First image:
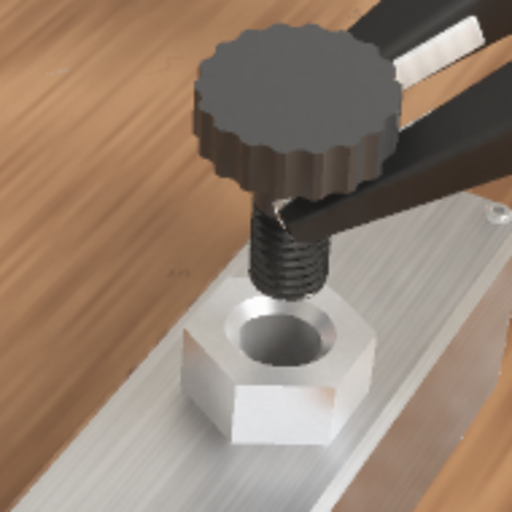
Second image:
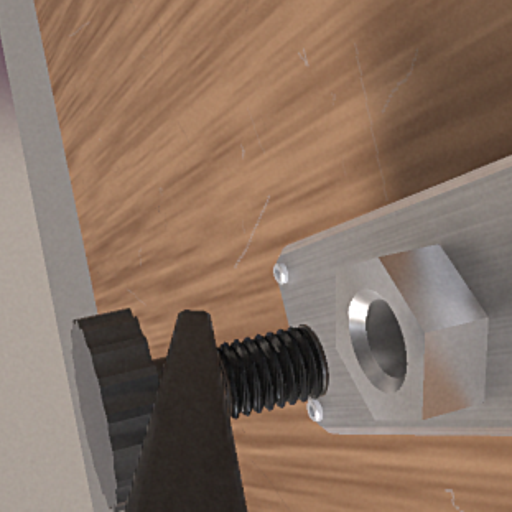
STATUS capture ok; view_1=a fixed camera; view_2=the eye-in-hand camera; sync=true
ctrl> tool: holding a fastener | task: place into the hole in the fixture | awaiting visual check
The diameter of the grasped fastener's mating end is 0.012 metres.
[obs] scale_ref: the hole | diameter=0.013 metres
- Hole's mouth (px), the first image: [280, 330]
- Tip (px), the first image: [288, 275]
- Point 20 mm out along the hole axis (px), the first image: [291, 226]
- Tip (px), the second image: [314, 359]
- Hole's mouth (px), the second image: [376, 340]
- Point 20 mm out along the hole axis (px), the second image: [267, 367]
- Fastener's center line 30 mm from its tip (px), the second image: [133, 403]
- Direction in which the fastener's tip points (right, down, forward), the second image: [0.96, -0.17, 0.24]
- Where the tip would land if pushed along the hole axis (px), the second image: [375, 344]
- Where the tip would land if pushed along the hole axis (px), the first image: [281, 334]

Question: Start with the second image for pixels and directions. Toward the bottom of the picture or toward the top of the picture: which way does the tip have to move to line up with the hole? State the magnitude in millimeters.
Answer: Up, 0.5 mm

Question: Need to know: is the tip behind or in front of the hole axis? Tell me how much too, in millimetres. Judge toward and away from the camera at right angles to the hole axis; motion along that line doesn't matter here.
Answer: Behind, 0.7 mm

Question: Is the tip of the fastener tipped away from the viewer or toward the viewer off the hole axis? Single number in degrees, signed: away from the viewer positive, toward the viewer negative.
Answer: -6.3

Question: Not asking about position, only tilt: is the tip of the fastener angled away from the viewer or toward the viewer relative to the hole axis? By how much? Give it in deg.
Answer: Toward, 6.3°

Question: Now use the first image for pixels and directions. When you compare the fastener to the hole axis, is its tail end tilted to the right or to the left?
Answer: Left

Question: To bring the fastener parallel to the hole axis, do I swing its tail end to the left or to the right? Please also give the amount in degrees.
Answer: Right, 2.3°
